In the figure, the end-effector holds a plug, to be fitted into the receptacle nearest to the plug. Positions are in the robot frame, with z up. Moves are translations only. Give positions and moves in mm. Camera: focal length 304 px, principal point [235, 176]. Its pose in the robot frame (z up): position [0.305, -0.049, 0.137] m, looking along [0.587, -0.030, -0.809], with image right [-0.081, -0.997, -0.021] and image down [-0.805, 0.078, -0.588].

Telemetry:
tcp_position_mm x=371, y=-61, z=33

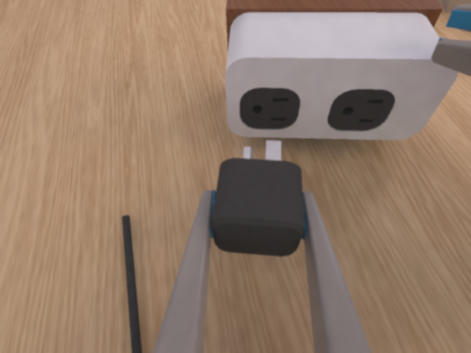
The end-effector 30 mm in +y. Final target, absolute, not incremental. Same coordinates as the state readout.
x=371, y=-31, z=33

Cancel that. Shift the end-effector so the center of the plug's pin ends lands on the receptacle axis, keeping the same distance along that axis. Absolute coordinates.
x=370, y=-65, z=33
